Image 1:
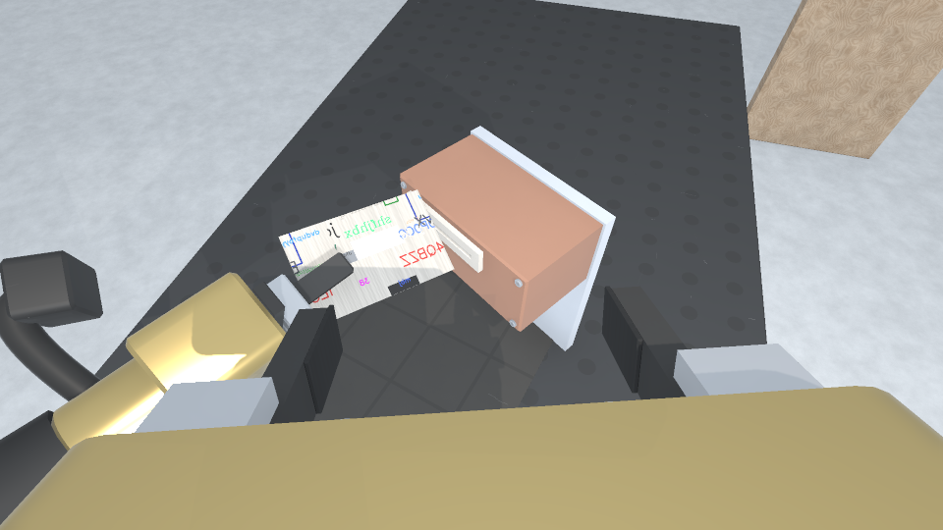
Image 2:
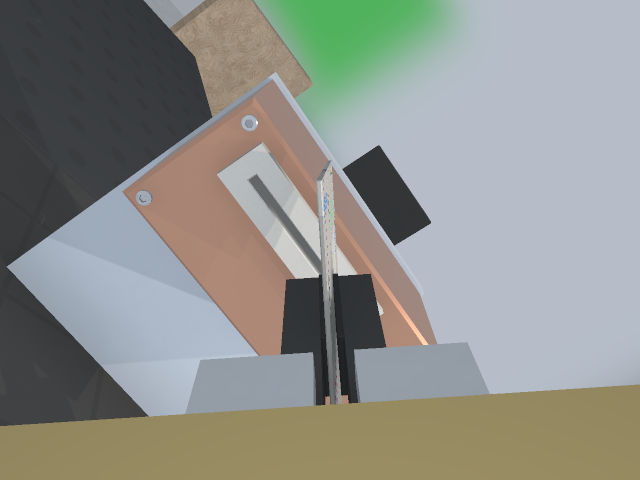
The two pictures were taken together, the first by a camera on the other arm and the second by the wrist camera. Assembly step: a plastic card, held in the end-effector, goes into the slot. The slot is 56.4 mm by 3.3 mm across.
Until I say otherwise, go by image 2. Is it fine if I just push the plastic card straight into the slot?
No. Swing the plastic card's back end 10.5° away from the camera, pivoting on its tip. Twist it 30.5° counterclockwise, as seen from its back end. Shift the plastic card 10 mm left and 3 mm away from the camera. Then guide it straight in.
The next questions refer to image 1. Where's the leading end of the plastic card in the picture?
(435, 229)
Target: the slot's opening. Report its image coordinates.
(441, 231)
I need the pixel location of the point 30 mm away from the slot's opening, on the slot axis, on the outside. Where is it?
(403, 255)
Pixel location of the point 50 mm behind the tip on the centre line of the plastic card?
(359, 258)
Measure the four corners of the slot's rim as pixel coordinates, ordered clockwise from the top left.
(413, 206), (470, 255), (470, 259), (414, 209)
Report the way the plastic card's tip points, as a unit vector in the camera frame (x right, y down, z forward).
[0.85, -0.36, 0.38]
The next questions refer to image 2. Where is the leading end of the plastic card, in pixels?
(335, 246)
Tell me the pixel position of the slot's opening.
(303, 247)
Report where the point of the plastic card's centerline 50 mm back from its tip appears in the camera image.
(332, 288)
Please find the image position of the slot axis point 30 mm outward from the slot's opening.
(299, 286)
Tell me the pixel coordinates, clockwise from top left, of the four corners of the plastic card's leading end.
(328, 164), (331, 164), (341, 324), (338, 325)
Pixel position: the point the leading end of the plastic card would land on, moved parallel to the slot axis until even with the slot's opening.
(334, 239)
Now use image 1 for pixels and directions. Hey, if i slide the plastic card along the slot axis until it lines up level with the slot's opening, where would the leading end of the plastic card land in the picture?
(444, 223)
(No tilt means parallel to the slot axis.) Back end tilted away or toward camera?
away
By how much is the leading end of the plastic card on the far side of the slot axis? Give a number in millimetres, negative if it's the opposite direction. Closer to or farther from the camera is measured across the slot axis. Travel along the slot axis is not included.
-10
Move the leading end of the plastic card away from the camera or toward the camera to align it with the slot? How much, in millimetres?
Away, 10 mm
